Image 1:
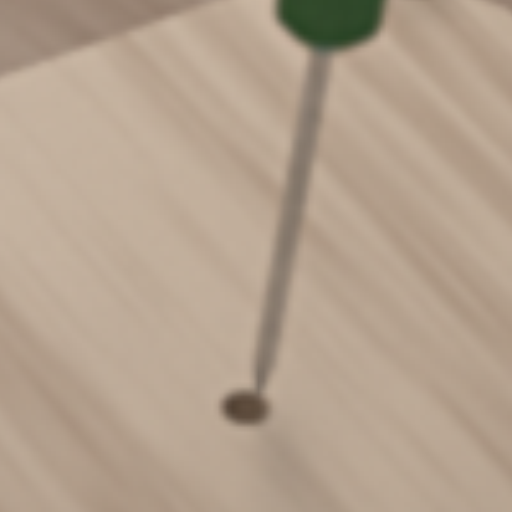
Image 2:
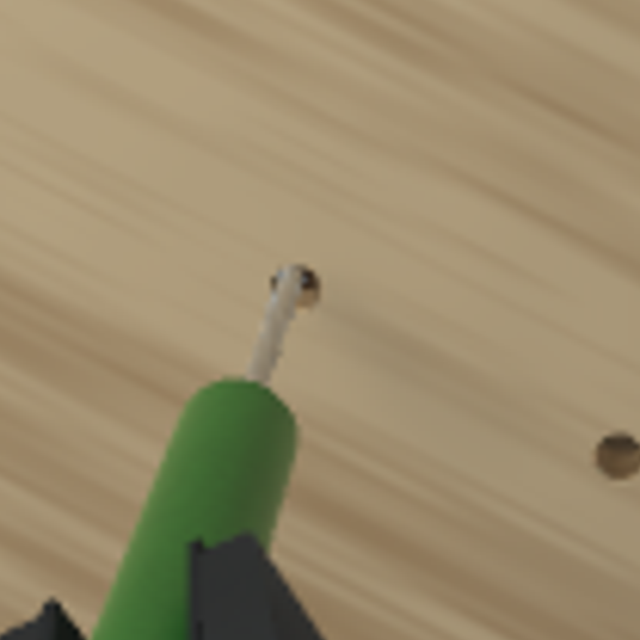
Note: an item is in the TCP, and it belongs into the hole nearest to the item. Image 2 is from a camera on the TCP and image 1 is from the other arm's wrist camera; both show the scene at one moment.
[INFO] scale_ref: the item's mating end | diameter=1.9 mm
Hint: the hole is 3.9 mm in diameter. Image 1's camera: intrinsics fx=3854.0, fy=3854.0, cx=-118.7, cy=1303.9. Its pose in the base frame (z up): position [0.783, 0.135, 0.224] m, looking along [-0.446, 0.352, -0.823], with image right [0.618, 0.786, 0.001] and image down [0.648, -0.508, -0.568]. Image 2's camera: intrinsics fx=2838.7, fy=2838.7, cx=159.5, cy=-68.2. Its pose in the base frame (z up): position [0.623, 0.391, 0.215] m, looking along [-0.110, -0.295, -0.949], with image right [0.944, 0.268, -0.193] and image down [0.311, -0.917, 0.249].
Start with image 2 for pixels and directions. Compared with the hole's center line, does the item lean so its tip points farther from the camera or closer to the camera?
Farther
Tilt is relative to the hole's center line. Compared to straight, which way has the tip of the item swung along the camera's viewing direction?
Away from the camera
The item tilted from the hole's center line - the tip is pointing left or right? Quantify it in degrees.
Left, 1°
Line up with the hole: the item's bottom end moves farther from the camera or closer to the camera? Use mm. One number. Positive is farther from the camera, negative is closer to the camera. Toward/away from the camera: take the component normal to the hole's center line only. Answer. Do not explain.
+1.8
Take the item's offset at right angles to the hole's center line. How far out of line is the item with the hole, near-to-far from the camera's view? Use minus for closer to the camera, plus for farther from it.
-1.8 mm
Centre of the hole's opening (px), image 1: [245, 407]
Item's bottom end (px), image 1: [258, 392]
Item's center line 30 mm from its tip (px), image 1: [316, 77]
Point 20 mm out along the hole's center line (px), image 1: [266, 207]
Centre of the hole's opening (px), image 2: [296, 289]
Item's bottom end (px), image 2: [295, 266]
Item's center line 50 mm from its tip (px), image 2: [206, 526]
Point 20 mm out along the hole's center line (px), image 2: [254, 393]
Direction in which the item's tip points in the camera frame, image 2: [0.15, -0.20, 0.97]
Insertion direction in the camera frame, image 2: [0.19, -0.25, 0.95]
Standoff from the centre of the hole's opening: 0.2 mm
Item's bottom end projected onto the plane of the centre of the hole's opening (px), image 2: [296, 265]
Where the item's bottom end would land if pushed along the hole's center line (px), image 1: [258, 393]
